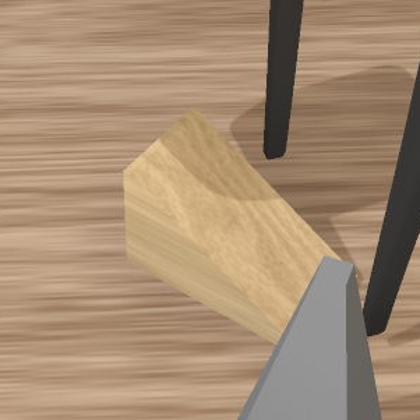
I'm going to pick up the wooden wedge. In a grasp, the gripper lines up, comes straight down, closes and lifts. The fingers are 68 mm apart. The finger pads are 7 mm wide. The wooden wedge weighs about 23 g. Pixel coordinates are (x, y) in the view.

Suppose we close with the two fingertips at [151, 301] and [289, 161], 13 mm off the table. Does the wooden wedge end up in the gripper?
Yes.
